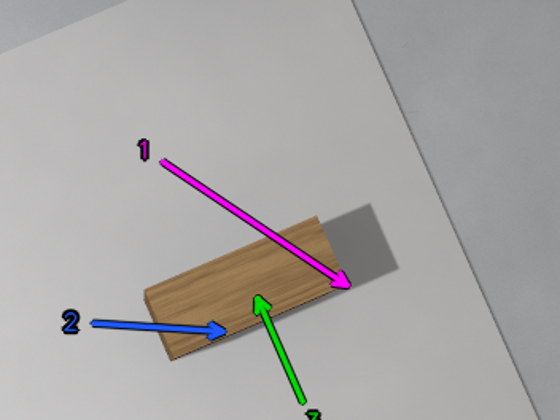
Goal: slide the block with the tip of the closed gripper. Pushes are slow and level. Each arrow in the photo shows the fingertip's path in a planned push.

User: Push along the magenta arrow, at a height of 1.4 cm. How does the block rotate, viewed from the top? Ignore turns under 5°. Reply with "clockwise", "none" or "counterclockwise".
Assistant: clockwise
